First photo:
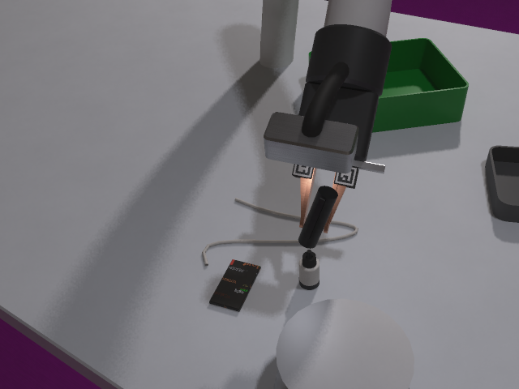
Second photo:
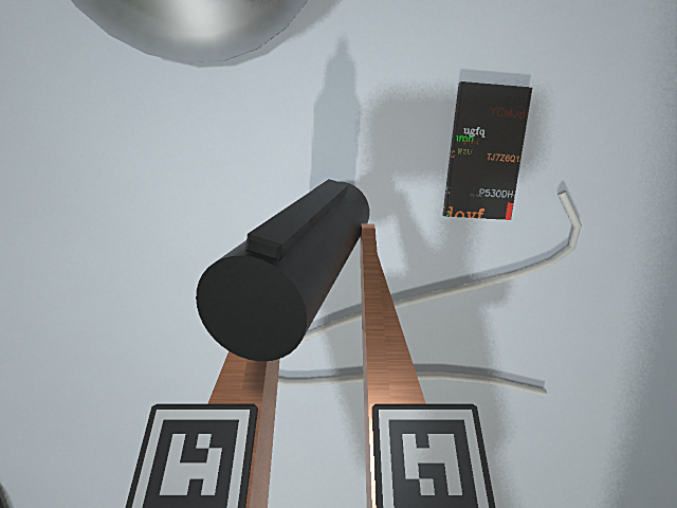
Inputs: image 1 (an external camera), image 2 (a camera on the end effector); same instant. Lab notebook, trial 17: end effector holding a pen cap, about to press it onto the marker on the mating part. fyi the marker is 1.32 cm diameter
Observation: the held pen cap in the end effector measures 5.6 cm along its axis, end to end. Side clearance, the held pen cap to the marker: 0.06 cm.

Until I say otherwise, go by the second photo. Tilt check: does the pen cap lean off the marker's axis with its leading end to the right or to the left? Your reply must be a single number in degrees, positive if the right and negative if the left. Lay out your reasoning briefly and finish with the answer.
Leading end at [340, 211]
50 mm back along its center line: [267, 292]
If it were straight, that would be at [360, 253]
The difference has a component of 94.3 px to the left
At about 6.77 px/mm, that's 94.3 / 6.77 = 13.9 mm
Its tail end leans asin(13.9 / 50) = 16° that way, so its leading end points to the right
So: 16

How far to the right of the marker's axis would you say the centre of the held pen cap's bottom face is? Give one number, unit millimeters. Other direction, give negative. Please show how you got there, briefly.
Leading end at [340, 211], marker at [335, 218]
Gap along the axis ≈ 15.8 mm
Pushed straight on, it lands at [337, 205]
Its miss has a component of 2.2 px to the right
Scale that way ≈ 3.16 px/mm
Offset = 2.2 / 3.16 = 0.7 mm
So: 0.7

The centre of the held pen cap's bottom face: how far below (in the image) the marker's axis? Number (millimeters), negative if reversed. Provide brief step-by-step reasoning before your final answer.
Leading end at [340, 211], marker at [335, 218]
Gap along the axis ≈ 15.8 mm
Pushed straight on, it lands at [337, 205]
Its miss has a component of 13.7 px toward the top of the picture
Scale that way ≈ 3.15 px/mm
Offset = 13.7 / 3.15 = 4.3 mm
So: -4.3

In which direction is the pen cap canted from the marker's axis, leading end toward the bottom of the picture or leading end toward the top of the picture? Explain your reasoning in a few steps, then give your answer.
Leading end at [340, 211]
50 mm back along its center line: [267, 292]
If it were straight, that would be at [360, 253]
The difference has a component of 41.4 px toward the bottom of the picture
At about 6.48 px/mm, that's 41.4 / 6.48 = 6.4 mm
Its tail end leans asin(6.4 / 50) = 7° that way, so its leading end points toward the top of the picture
So: Up

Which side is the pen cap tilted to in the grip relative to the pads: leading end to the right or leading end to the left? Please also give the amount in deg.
Right, 12°
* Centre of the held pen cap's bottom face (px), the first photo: [307, 241]
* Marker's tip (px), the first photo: [309, 251]
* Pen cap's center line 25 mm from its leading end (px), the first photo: [316, 220]
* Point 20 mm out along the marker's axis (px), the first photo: [309, 235]
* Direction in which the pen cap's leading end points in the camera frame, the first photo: [-0.24, 0.76, 0.60]
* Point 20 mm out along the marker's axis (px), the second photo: [338, 229]
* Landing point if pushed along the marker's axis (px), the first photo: [307, 254]
